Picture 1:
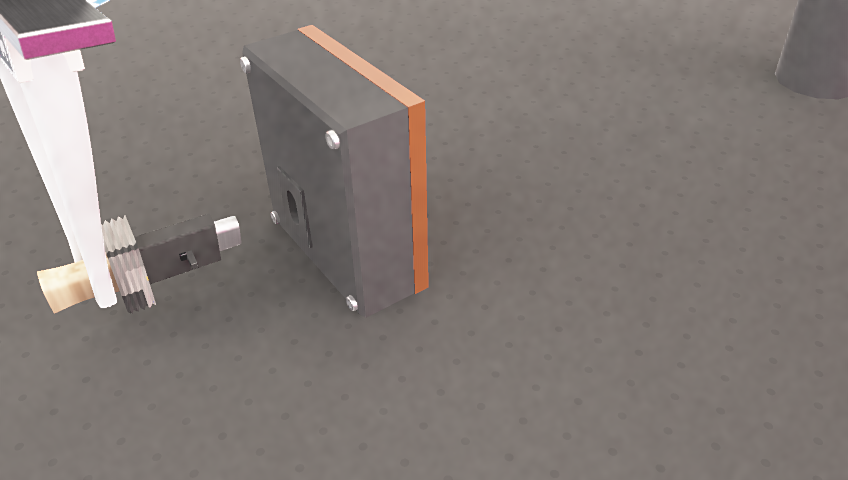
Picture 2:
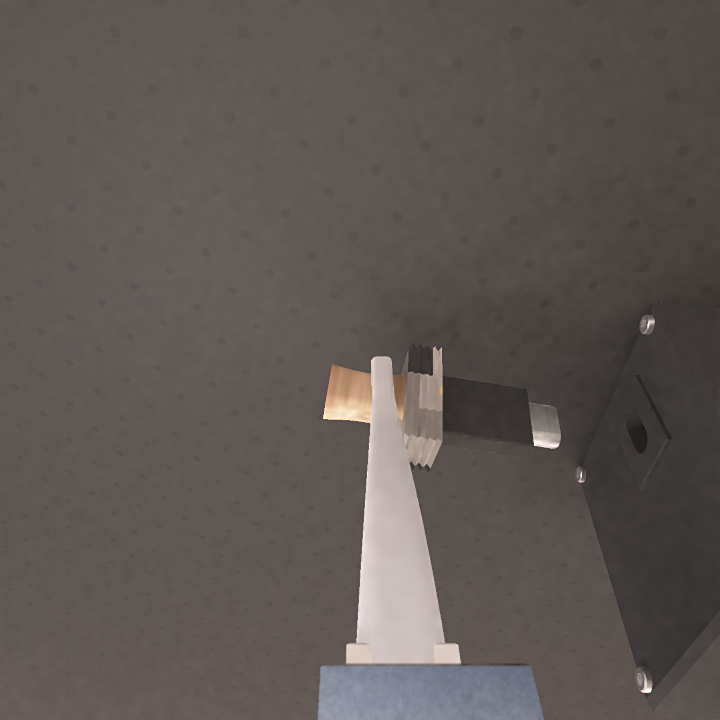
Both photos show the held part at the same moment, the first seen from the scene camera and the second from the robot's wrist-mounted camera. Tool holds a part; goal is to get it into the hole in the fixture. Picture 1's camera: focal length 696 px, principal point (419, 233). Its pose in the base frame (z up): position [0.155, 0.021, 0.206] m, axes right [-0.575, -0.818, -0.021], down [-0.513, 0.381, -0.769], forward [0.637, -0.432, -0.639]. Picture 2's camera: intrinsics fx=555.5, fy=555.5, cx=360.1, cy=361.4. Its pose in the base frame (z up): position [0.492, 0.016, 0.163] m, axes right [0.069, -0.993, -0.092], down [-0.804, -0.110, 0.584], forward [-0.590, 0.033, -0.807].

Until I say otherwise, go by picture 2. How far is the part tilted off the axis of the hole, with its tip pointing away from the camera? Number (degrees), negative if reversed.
+4

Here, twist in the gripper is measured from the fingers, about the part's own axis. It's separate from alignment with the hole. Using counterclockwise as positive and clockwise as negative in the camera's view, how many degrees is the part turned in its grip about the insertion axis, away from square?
-13°

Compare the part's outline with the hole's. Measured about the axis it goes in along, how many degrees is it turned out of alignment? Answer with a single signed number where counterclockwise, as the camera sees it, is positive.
-12 degrees

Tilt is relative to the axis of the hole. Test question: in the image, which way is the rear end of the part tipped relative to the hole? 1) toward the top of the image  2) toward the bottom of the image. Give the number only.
1

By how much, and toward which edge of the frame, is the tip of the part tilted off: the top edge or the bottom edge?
3° toward the bottom edge
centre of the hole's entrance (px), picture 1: (293, 208)
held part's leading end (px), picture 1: (237, 229)
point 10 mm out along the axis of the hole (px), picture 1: (271, 217)
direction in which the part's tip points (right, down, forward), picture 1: [0.86, -0.32, 0.40]
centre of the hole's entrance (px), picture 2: (636, 430)
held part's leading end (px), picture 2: (555, 427)
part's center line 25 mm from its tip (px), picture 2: (477, 414)
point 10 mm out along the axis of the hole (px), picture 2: (604, 426)
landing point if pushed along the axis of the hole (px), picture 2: (636, 436)
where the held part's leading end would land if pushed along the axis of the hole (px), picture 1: (293, 207)

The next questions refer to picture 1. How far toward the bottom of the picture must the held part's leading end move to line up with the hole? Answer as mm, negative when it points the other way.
+0.3
